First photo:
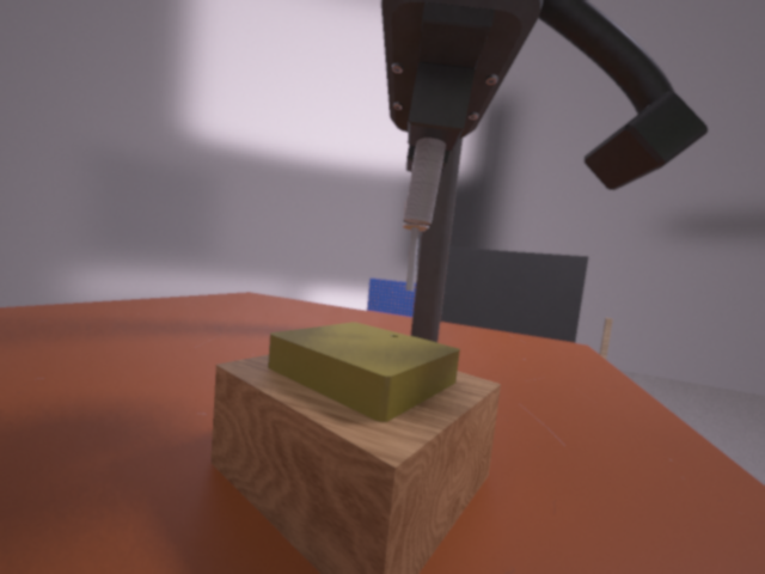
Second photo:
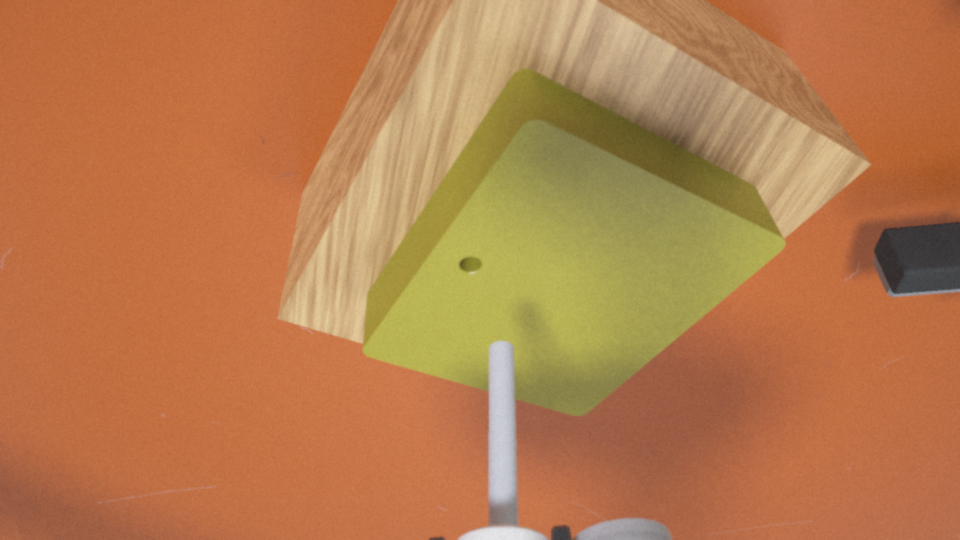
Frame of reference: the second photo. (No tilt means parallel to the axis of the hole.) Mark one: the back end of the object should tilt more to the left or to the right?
right
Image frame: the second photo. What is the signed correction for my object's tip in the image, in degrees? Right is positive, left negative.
-4.1°
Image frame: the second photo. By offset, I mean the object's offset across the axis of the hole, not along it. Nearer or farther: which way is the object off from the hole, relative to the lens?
Nearer
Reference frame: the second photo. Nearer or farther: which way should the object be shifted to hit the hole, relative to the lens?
Farther
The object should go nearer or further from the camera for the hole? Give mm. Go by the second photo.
Further, 5.4 mm.
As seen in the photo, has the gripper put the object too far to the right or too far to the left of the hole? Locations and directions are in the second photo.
It has put it too far to the right.
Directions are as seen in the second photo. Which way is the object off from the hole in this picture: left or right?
right
